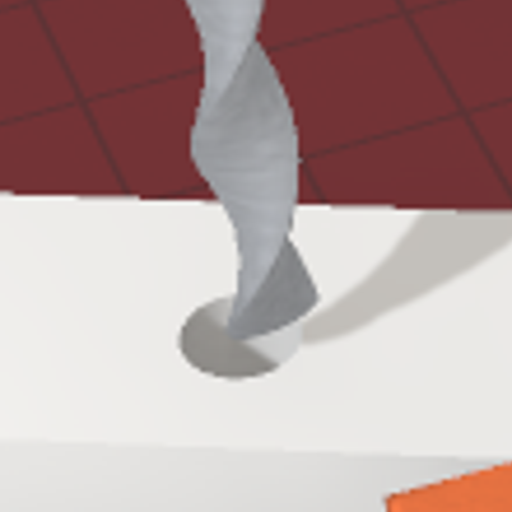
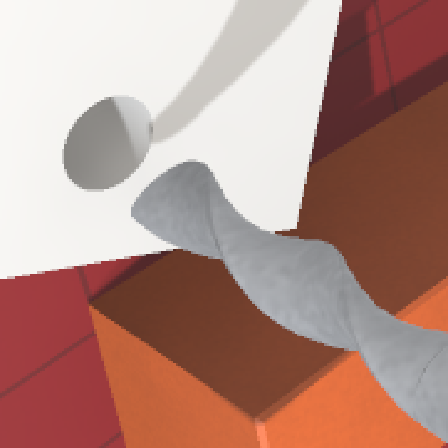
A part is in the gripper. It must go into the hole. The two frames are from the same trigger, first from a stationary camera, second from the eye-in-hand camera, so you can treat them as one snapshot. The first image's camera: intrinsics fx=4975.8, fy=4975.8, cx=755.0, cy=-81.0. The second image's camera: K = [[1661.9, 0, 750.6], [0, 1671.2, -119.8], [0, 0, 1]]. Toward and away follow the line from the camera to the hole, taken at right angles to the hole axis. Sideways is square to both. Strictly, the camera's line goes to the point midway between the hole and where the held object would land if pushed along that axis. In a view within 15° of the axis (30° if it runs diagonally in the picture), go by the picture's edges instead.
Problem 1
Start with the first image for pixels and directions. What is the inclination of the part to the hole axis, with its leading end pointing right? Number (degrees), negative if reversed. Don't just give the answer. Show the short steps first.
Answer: Leading end at [272, 314]
30 mm back along its center line: [223, 24]
If it were straight, that would be at [242, 19]
The difference has a component of 19.3 px left
At about 13.46 px/mm, that's 19.3 / 13.46 = 1.4 mm
Its tail end leans asin(1.4 / 30) = 3° that way, so its leading end points right
Answer: 3

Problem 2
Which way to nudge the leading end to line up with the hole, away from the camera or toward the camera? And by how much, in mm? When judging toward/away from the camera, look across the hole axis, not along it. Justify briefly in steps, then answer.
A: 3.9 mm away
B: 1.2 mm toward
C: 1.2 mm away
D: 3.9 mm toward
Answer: The first image: leading end at [272, 314], hole at [241, 335]
The second image: leading end at [165, 189], hole at [109, 143]
Let g be the gap along the axis, d the offset away from the first image's camera, and s the offset to the right in the first image
s ≈ 2.6 mm
In the first image it looks 1.4 mm out along the axis: 0.73 g + 0.68 d = 1.4
In the second image it looks 7.0 mm out along the axis: 0.65 g - 0.51 d + 0.56 s = 7.0
Solving: g = 5.5 mm, d = -3.9 mm
Answer: A

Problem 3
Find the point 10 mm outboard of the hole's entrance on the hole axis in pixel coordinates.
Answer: [231, 242]

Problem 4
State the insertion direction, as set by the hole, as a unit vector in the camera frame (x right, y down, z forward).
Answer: [0.01, 0.78, 0.62]

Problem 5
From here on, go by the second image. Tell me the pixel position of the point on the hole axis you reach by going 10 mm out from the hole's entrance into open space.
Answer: [169, 178]

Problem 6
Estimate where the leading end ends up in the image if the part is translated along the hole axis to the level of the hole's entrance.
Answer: [133, 170]

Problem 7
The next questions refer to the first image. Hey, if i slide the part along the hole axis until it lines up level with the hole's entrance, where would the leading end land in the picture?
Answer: [277, 365]
